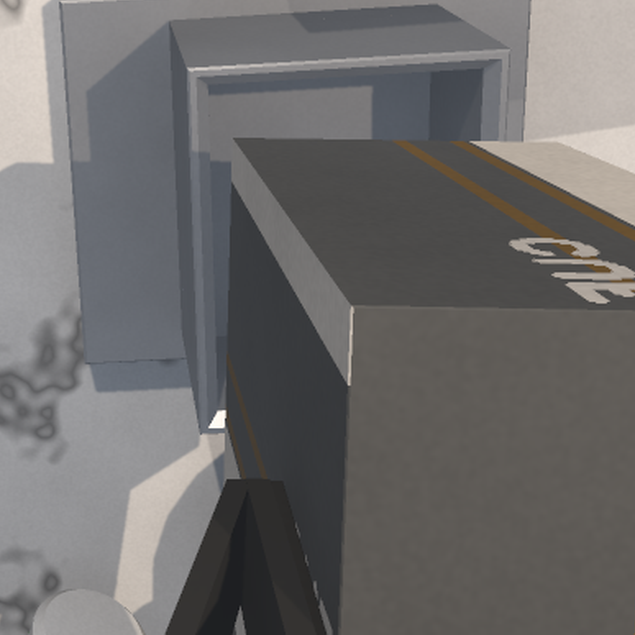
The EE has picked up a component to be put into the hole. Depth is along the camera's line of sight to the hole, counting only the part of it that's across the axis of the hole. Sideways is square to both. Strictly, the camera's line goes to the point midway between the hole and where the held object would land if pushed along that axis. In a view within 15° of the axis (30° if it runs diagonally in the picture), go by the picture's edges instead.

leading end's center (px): [385, 355]
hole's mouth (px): [347, 253]
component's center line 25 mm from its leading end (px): [452, 450]
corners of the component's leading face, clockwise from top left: [232, 137], [558, 142], [532, 565], [221, 557]
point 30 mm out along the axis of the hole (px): [405, 355]
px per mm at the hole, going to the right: 6.2
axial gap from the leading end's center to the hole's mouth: 31.7 mm
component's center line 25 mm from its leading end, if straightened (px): [454, 485]
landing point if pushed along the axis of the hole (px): [327, 247]
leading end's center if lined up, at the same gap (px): [409, 363]

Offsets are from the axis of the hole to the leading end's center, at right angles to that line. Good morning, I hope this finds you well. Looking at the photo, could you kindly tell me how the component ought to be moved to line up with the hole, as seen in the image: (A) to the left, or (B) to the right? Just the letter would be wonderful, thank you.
B

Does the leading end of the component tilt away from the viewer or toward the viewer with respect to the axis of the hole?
away

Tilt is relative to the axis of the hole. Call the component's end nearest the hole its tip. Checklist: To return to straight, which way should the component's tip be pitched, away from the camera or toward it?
The tip should be pitched 8.6° toward the camera.

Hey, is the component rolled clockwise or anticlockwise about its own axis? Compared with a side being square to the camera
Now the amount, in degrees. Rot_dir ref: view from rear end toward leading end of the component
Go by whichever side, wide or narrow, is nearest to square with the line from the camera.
35.9° clockwise

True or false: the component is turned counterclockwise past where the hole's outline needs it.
False

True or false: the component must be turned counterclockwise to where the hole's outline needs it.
True

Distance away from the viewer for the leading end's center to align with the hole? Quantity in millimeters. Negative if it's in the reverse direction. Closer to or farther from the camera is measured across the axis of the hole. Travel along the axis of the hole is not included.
2.6

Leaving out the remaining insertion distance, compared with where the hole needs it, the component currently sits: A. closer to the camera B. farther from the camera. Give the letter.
A
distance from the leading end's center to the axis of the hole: 3.5 mm
